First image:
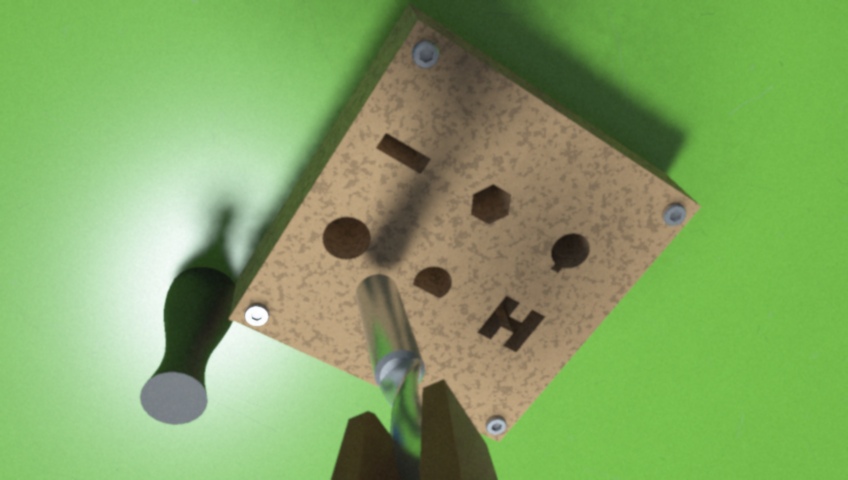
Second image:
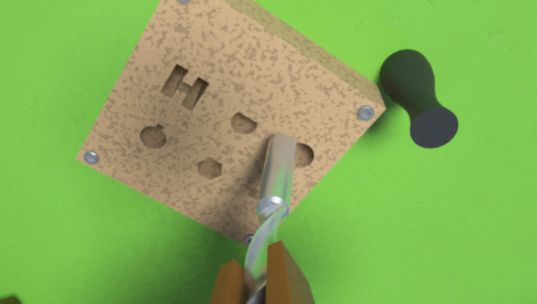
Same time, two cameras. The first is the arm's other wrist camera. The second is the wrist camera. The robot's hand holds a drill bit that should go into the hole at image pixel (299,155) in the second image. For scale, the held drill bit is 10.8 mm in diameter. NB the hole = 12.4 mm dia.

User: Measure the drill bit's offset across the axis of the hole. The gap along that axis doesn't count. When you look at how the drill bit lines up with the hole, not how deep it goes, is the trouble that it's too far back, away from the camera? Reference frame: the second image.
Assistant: No
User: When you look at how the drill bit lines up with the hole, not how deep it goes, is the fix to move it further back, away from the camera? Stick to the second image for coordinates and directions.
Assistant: Yes
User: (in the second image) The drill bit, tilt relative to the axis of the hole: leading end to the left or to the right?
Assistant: Right
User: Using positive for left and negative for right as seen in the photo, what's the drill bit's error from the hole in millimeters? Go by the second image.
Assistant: +6.4 mm
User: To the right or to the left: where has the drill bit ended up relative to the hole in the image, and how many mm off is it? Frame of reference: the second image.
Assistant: To the left, 6.4 mm
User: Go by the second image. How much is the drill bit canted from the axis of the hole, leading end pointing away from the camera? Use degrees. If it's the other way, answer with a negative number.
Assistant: -3
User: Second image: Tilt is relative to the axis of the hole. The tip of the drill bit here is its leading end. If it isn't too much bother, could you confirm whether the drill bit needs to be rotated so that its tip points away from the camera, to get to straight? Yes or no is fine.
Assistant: Yes
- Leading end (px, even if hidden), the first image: (376, 291)
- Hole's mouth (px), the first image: (346, 238)
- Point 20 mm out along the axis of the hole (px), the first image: (348, 277)
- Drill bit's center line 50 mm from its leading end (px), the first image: (411, 412)
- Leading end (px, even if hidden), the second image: (282, 144)
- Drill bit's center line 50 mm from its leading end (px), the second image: (267, 241)
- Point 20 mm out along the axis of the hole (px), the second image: (300, 185)
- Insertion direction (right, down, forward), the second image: [0.04, -0.53, 0.85]
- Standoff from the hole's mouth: 9.0 mm
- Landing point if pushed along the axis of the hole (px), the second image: (283, 132)
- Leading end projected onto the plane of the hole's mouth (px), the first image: (374, 273)
